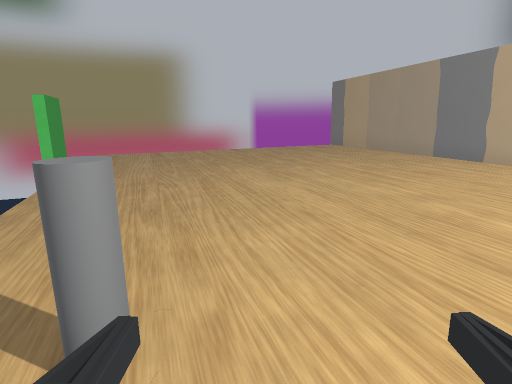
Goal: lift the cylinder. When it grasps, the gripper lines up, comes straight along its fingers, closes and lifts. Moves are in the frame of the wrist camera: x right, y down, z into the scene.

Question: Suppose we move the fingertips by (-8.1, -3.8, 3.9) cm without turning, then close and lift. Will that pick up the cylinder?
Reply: Yes.

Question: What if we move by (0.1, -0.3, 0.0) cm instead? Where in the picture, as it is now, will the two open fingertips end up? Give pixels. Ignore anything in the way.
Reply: (144, 319) and (453, 315)

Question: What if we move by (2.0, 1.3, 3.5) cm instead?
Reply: (216, 325) and (445, 323)
